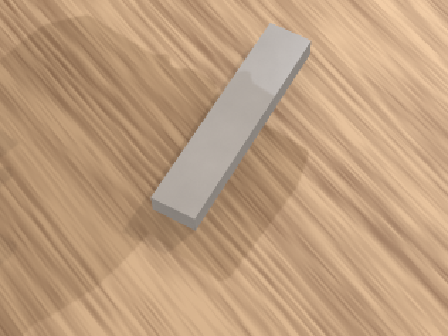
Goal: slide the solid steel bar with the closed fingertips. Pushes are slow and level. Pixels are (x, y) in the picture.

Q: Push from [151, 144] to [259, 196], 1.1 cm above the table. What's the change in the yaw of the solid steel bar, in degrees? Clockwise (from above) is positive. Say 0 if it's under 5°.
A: -44
